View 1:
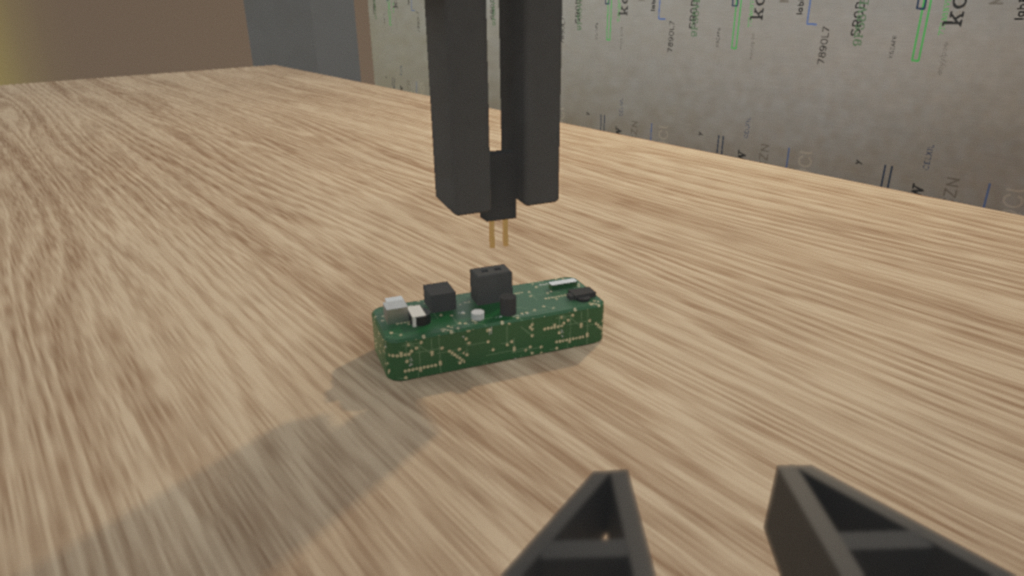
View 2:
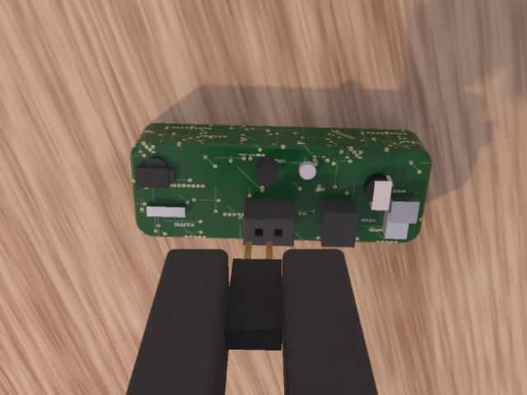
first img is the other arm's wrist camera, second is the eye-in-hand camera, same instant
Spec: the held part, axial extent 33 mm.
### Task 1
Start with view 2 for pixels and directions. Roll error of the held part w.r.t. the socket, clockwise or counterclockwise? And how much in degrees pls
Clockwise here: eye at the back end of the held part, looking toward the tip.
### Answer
1° counterclockwise
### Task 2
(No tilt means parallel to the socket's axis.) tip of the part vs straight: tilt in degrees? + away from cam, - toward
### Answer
-3°
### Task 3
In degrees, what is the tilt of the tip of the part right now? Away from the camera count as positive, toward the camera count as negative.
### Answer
-3°
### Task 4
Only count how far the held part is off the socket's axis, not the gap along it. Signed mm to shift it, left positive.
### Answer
-2.4 mm
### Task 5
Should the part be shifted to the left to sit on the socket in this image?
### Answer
No
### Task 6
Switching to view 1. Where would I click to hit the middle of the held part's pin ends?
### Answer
(498, 246)
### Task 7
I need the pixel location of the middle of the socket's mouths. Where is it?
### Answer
(490, 269)
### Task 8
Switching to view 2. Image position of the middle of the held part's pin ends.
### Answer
(259, 243)
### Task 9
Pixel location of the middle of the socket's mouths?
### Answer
(268, 233)
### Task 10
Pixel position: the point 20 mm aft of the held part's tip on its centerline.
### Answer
(256, 296)
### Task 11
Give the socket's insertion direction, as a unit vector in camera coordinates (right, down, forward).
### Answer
[0.01, -0.45, 0.89]
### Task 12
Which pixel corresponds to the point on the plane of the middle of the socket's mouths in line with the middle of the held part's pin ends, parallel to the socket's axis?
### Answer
(259, 225)
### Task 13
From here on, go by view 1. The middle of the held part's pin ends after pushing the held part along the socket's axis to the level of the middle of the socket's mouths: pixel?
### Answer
(499, 271)
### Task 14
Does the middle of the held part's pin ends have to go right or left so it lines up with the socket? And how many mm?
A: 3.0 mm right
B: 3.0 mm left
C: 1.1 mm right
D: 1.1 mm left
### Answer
B
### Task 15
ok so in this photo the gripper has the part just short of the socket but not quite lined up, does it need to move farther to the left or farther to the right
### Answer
farther to the left
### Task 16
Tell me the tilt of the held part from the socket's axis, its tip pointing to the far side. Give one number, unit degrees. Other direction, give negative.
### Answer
-3
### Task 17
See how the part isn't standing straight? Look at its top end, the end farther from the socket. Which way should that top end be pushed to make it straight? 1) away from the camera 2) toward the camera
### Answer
2
